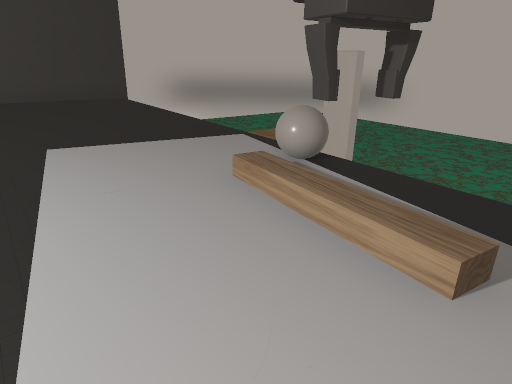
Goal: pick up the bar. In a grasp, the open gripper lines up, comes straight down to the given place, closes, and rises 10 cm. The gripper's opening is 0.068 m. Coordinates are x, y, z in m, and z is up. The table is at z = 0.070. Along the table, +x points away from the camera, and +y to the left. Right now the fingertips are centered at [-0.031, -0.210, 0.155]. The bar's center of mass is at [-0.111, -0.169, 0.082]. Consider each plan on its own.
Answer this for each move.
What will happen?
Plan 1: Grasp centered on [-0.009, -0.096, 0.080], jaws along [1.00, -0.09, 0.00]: It slips out as the fingers close.
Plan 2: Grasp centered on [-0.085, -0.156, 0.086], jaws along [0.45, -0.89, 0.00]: It's held firmly, and lifts cleanly.
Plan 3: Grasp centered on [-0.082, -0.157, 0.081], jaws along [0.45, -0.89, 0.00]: It's held firmly, and lifts cleanly.
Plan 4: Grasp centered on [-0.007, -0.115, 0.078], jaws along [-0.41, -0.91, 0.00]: A finger hits the bar on the way in.
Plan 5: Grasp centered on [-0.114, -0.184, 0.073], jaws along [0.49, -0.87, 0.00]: It's held firmly, and lifts cleanly.
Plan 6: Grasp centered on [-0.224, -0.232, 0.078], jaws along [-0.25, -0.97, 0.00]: It slips out as the fingers close.
